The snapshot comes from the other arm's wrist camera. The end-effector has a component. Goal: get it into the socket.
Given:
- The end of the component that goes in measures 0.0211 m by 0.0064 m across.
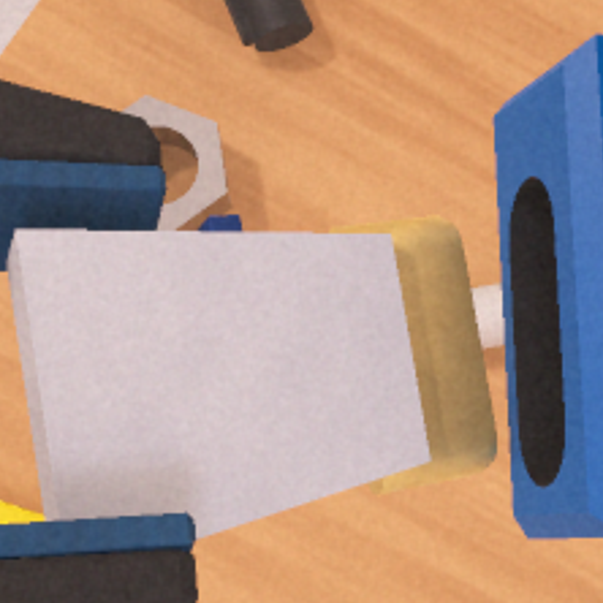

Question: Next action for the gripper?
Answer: Swing the component's rear end 8 degrees up in the image, pivoting on its tip. Move the component 7.4 mm towards the camera. Then slide it straight in.

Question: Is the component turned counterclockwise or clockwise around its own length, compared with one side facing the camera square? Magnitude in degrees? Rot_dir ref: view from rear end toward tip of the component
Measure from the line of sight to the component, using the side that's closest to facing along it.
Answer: counterclockwise, 4 degrees

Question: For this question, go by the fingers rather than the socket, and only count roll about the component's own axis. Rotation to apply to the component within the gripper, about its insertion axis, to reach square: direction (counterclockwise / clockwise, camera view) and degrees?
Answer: counterclockwise, 23°

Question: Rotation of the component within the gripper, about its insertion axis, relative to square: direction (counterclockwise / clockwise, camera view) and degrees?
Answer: clockwise, 23°

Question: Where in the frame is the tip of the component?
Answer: x=467, y=342

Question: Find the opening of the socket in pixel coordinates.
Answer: x=535, y=330

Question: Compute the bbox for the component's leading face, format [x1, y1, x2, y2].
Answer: [438, 220, 497, 464]

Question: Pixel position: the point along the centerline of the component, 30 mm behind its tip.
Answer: x=70, y=405

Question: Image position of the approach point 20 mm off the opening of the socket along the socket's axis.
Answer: x=272, y=331

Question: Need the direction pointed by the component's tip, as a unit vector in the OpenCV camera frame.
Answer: [0.88, -0.13, 0.46]

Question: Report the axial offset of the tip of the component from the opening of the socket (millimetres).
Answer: 2.9 mm

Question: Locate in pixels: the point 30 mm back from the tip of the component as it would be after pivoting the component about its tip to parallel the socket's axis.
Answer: x=66, y=346

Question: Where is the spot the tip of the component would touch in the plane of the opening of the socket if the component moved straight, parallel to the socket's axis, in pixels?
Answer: x=500, y=341

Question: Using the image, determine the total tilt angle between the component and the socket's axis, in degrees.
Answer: 8 degrees
